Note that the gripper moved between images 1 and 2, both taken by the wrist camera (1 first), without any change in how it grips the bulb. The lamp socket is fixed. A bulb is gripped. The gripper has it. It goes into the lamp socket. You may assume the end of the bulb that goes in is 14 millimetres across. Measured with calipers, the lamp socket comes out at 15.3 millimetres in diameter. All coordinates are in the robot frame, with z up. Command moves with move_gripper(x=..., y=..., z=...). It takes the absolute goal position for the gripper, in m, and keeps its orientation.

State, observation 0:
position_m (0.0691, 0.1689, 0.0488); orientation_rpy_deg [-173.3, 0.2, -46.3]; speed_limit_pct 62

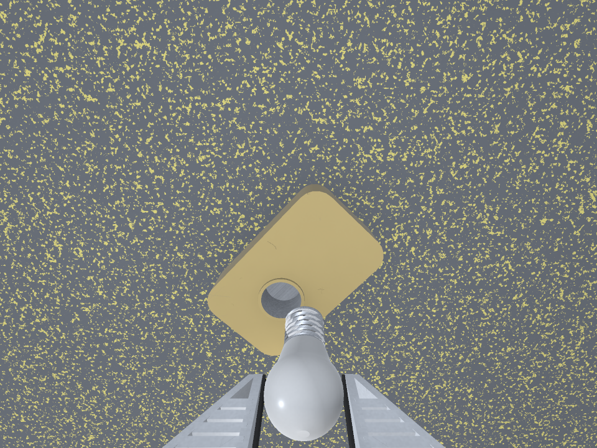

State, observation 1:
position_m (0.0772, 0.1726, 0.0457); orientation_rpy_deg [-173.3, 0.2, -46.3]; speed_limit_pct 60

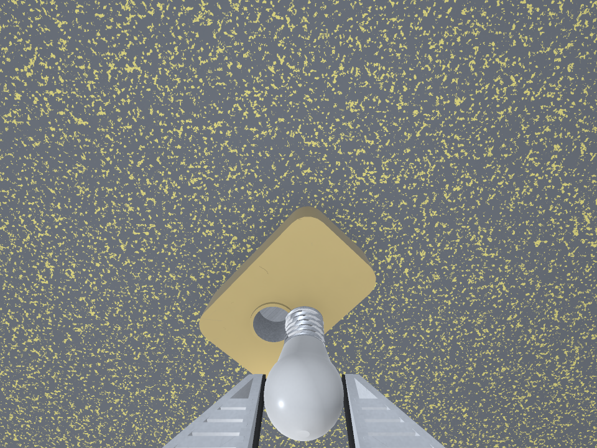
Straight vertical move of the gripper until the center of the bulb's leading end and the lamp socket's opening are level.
move_gripper(x=0.0772, y=0.1726, z=0.0419)
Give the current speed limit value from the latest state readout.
60%
